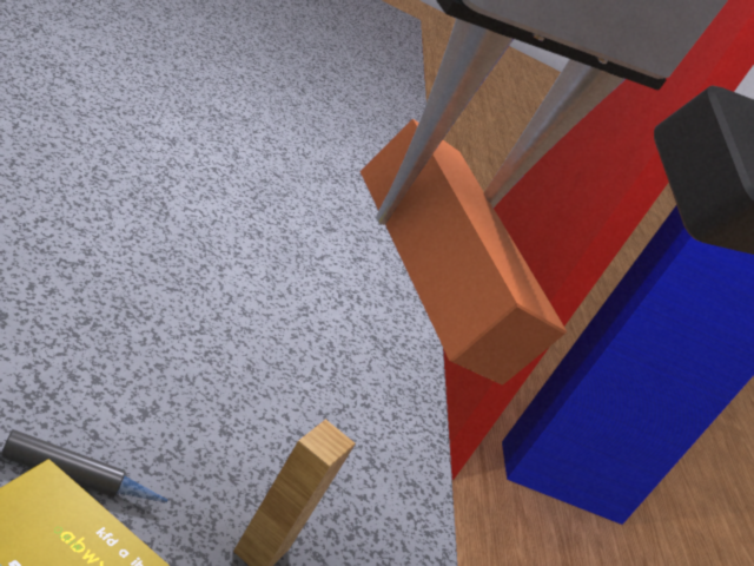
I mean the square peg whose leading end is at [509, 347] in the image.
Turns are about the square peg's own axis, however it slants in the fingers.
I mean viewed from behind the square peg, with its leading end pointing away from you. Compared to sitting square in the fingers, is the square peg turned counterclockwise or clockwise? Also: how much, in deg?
16.5 degrees counterclockwise

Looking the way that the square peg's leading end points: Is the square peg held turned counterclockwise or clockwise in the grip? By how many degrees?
16.5 degrees counterclockwise

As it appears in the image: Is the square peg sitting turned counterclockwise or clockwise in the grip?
clockwise
